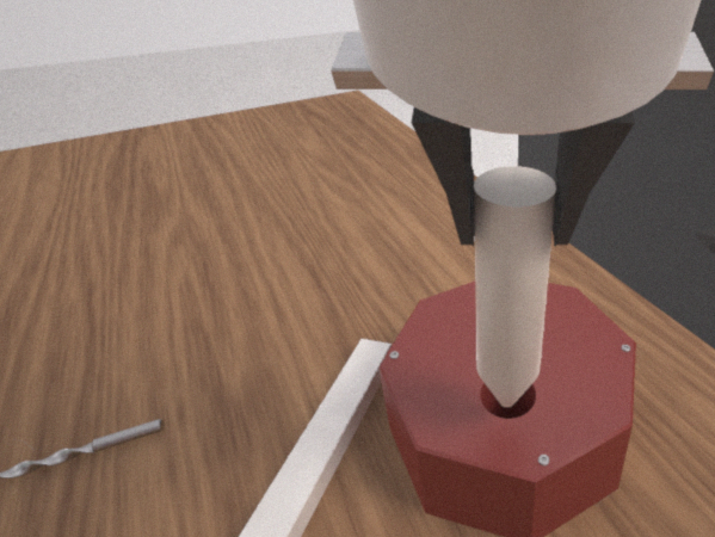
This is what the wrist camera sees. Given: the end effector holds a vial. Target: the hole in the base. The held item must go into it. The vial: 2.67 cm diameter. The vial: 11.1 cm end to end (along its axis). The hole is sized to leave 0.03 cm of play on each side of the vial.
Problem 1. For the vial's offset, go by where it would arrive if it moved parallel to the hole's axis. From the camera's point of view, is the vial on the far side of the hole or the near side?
The near side

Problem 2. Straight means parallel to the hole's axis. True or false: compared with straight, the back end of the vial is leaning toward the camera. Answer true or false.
true

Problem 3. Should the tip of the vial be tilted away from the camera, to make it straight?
No
